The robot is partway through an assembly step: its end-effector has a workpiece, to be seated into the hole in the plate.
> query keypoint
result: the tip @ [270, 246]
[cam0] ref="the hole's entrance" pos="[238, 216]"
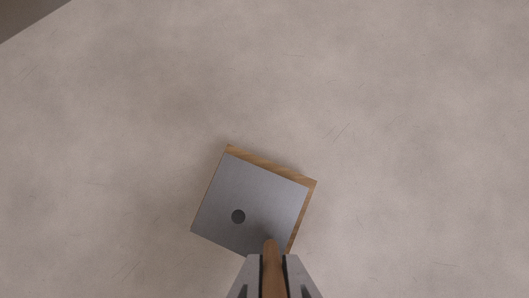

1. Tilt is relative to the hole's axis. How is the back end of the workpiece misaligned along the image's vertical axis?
Tilted down
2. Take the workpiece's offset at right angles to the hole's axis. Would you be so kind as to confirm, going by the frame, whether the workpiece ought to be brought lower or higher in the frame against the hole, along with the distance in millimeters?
Higher, 13.2 mm
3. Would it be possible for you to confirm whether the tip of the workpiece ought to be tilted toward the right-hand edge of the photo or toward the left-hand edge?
It ought to be tilted toward the right-hand edge.
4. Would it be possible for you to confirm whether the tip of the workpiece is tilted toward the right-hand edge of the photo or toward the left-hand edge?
It is tilted toward the left-hand edge.
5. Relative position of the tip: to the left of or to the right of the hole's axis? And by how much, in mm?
Right, 17.9 mm
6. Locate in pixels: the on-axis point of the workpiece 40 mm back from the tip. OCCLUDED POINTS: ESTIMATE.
[273, 286]
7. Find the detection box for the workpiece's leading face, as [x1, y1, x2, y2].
[265, 240, 276, 251]
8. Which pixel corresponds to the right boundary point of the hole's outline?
[245, 216]
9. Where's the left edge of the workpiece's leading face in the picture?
[265, 246]
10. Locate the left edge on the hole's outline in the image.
[231, 216]
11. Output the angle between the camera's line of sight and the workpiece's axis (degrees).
17.9 degrees
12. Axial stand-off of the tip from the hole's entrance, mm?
Can't tell exactly when looking along the axis: roughly 0 to 9 mm. A side view would help.
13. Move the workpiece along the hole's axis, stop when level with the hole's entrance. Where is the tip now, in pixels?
[271, 242]
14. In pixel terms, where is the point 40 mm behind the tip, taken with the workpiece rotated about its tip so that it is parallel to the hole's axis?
[267, 283]
